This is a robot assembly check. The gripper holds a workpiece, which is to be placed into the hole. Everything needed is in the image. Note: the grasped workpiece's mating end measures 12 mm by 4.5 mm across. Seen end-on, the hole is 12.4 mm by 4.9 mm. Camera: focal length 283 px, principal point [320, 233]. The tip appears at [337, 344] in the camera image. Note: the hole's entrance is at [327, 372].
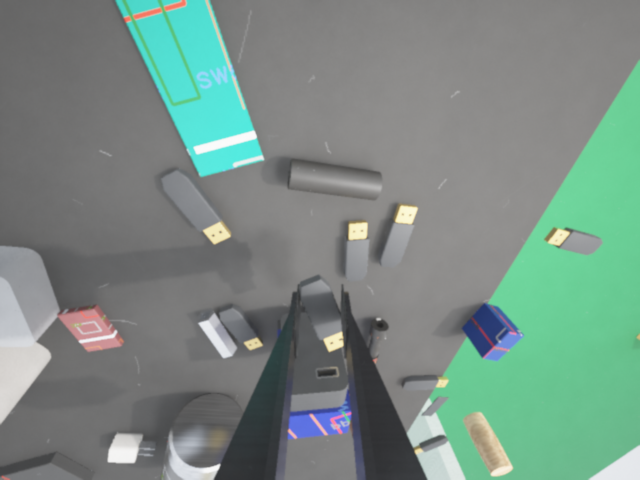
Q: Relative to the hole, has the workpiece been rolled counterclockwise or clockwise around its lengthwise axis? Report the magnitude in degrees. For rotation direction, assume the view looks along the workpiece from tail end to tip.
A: Counterclockwise, 5°
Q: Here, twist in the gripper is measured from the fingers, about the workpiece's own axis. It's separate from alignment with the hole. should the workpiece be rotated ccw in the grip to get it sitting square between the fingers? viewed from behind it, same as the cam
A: no
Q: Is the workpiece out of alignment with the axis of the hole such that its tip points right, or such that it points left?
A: Right
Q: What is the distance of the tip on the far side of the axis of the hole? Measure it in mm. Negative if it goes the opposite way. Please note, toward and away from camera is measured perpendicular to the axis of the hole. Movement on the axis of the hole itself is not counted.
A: 0.9
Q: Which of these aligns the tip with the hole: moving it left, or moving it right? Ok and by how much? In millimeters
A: Left, 4.1 mm
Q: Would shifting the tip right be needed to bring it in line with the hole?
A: No
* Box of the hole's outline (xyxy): [316, 368, 337, 377]
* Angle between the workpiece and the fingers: 90°
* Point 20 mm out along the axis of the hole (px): [329, 351]
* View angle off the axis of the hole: 33°
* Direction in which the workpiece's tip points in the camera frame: [0.31, 0.83, 0.47]
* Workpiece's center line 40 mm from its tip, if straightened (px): [345, 292]
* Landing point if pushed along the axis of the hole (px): [333, 372]
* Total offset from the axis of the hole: 4.2 mm
